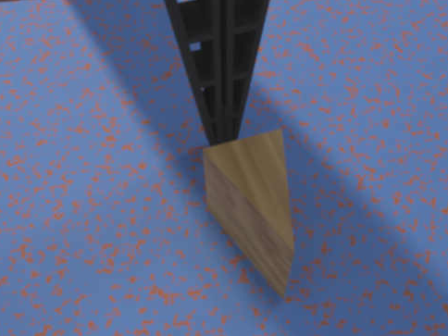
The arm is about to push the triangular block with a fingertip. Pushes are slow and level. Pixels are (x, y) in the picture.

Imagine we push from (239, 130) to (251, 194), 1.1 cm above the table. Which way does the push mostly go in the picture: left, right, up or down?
down

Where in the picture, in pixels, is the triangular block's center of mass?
(256, 204)

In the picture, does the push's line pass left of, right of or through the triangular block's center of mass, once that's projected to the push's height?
Through it

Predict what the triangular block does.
It slides along with almost no turn.
